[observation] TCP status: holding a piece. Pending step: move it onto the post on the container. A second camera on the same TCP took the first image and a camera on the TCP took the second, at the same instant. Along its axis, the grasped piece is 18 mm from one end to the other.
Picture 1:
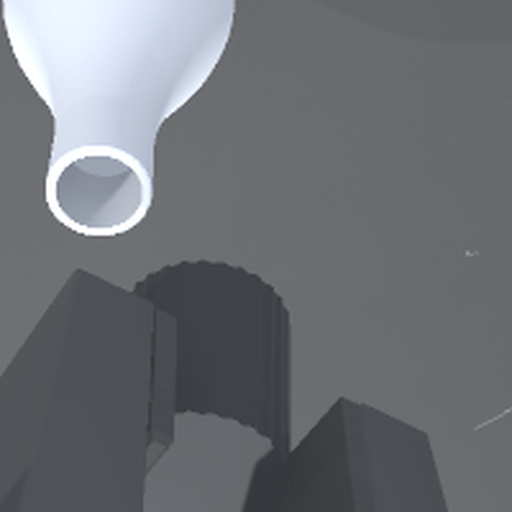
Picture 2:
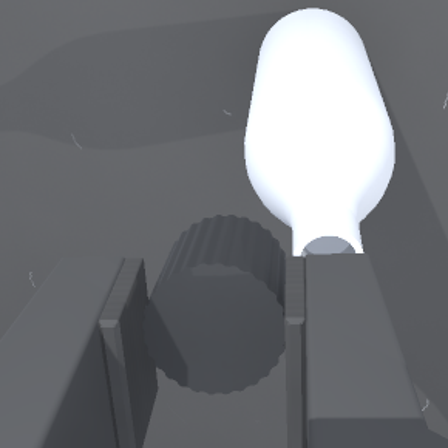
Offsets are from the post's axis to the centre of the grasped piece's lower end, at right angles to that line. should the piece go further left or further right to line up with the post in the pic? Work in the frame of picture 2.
further right
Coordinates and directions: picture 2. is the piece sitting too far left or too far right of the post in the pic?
too far left
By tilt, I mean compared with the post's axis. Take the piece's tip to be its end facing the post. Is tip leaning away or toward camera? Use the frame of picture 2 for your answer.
away
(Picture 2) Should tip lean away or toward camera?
toward
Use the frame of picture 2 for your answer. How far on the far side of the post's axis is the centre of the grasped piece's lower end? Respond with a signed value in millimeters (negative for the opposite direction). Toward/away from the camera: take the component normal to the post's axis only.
-2.2
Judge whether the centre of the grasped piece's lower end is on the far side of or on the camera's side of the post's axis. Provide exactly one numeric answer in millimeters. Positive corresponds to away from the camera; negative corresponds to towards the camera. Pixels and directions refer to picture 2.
-2.2
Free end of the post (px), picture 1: [98, 192]
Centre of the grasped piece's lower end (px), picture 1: [205, 324]
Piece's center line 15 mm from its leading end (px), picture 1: [195, 450]
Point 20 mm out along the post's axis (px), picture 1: [84, 324]
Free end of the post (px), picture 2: [328, 261]
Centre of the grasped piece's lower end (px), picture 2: [228, 272]
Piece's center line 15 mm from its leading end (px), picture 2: [217, 320]
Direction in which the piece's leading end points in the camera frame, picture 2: [-0.02, -0.35, 0.94]
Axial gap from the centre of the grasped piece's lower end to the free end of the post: 8.1 mm
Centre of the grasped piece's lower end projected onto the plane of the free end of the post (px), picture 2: [232, 244]
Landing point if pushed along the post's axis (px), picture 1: [204, 272]
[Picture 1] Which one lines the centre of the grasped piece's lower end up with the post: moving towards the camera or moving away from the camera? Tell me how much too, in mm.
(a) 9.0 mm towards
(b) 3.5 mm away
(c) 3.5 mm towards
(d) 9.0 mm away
a
